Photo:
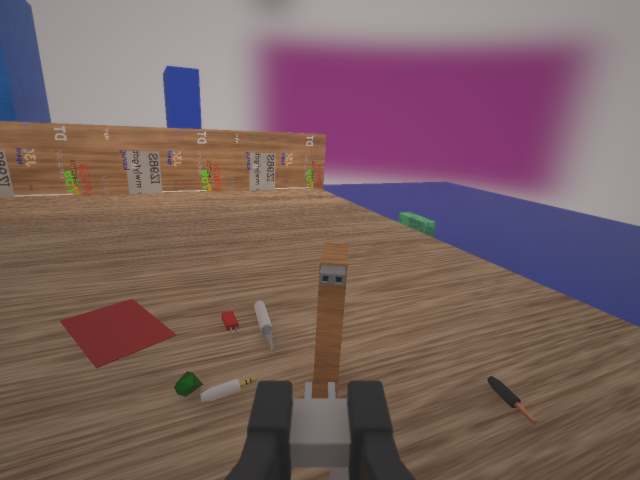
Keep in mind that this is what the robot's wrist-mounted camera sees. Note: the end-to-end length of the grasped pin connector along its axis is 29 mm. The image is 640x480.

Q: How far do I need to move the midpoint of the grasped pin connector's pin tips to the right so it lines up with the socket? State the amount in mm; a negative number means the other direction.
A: -1.0
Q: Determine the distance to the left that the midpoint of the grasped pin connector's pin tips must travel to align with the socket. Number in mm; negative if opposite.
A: 1.0
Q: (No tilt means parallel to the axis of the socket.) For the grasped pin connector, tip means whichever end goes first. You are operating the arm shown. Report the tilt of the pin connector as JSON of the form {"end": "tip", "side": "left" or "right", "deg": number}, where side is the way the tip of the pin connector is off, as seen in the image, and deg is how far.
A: {"end": "tip", "side": "left", "deg": 5}
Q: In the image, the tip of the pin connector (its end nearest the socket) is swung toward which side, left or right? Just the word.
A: left
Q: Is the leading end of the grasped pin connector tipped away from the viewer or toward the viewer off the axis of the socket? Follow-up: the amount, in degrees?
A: 0°
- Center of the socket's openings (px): (332, 279)
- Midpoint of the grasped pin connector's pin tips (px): (319, 384)
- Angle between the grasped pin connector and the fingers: 0°
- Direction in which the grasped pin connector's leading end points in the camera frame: [0.00, -0.32, 0.95]
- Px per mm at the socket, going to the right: 1.7
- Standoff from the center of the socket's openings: 89.7 mm
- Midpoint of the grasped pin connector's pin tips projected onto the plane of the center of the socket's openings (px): (333, 280)
